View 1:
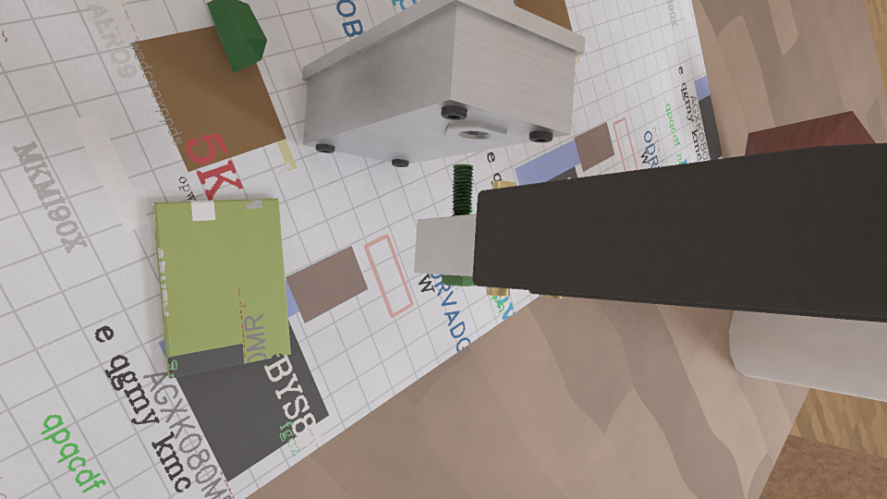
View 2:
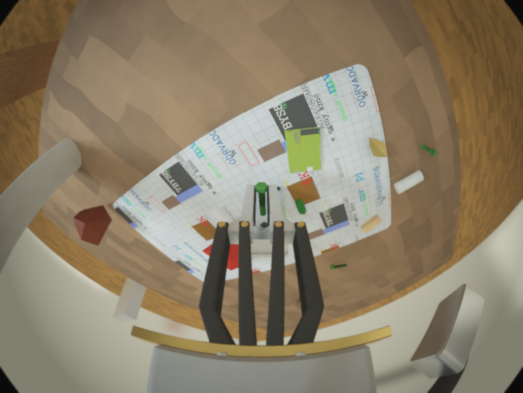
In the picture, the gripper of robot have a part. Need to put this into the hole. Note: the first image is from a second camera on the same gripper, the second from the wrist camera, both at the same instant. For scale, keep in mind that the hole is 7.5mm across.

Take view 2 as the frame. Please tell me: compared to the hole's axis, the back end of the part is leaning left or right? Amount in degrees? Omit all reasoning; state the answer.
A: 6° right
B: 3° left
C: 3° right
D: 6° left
B

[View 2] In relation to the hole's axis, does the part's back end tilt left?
Yes

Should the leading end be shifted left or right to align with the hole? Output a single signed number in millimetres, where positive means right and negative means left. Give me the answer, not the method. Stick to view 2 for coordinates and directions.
1.5

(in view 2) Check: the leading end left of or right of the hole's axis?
Left

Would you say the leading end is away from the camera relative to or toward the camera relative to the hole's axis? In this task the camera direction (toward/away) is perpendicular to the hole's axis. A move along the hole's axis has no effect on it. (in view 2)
Away

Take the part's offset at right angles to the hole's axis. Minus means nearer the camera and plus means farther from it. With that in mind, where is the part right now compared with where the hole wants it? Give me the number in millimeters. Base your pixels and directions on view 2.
+5.9 mm

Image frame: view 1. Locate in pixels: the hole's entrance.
(474, 135)

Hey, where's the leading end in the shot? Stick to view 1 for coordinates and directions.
(463, 165)

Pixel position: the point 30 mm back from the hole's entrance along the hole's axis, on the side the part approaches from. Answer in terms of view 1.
(467, 246)

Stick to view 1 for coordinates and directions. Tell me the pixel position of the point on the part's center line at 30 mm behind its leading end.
(459, 273)

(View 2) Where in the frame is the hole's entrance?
(264, 224)

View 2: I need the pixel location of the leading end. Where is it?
(263, 214)

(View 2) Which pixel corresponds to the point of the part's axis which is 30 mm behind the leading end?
(261, 187)

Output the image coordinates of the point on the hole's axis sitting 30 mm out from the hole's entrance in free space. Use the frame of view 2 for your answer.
(264, 199)

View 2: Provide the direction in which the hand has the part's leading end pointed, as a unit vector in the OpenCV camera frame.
[0.05, 0.78, 0.62]

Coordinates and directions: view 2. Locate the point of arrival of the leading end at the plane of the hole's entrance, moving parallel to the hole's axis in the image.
(263, 219)

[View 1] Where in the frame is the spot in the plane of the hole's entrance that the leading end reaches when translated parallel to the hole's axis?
(465, 139)

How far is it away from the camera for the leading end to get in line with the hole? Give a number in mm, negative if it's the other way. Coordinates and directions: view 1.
-5.5

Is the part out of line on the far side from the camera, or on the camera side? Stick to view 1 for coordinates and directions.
On the far side from the camera, 5.5 mm.
